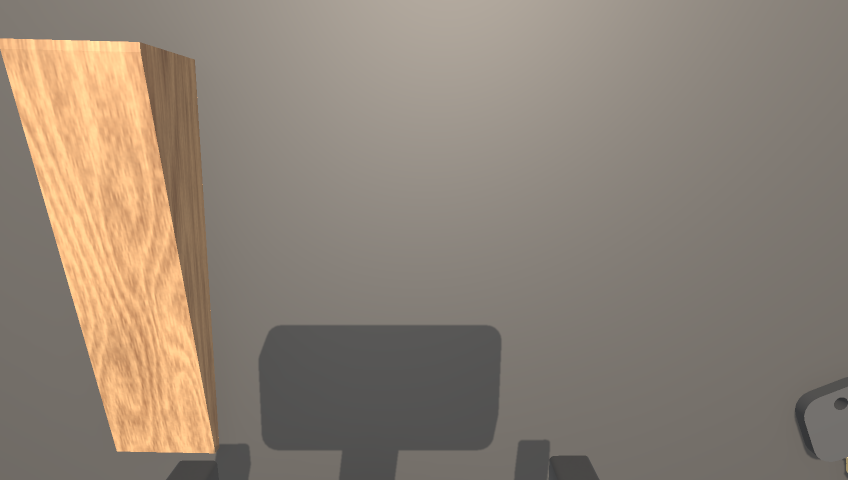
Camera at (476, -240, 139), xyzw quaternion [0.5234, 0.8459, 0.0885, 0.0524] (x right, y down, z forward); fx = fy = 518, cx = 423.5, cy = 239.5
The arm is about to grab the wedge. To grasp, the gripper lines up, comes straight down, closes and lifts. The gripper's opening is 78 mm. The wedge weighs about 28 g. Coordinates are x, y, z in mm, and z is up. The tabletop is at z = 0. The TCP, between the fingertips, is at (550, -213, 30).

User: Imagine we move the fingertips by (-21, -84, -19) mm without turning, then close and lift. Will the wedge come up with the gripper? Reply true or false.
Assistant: true
